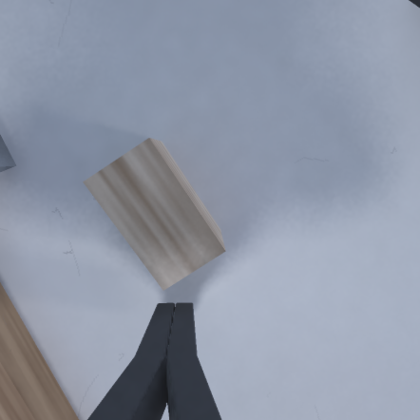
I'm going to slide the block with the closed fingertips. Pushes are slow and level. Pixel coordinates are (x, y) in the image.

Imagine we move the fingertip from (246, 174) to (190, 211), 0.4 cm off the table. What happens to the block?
It slides, and turns clockwise by about 35° (seen from above).
